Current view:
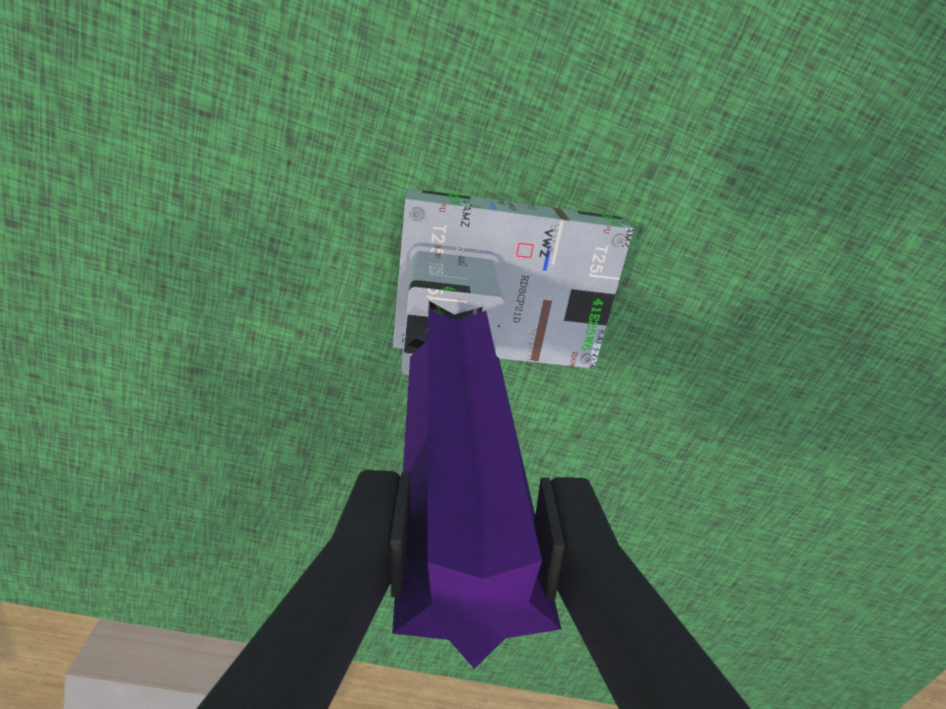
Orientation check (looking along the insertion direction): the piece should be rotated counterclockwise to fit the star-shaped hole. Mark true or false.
False
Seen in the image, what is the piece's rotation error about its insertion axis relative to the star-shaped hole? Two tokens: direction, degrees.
anticlockwise 5
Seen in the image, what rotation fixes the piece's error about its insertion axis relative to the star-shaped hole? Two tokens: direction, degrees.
clockwise 5
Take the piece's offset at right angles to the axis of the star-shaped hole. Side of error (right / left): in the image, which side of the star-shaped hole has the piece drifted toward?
Right
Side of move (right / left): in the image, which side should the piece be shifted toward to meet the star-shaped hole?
Left
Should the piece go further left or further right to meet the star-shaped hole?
left
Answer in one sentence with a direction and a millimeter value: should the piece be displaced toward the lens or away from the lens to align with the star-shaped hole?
It should be displaced 5.7 mm away from the lens.
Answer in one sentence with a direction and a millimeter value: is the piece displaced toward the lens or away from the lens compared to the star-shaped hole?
It is displaced 5.7 mm toward the lens.
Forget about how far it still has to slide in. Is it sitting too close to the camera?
Yes
